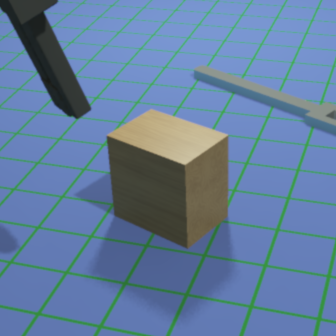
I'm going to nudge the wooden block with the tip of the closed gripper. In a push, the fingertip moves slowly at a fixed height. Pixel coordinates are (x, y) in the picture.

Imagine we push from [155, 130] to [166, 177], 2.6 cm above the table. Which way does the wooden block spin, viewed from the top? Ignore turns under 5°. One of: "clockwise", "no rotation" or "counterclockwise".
counterclockwise
